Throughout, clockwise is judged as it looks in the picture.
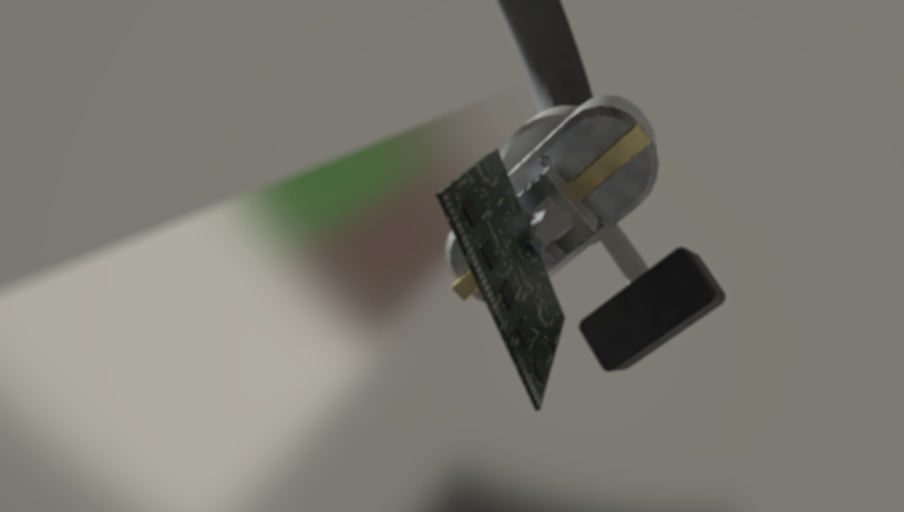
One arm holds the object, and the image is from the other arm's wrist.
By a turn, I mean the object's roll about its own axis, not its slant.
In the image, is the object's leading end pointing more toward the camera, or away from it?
toward
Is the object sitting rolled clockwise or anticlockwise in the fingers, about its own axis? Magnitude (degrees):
22 degrees clockwise
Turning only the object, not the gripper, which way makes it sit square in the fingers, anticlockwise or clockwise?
anticlockwise
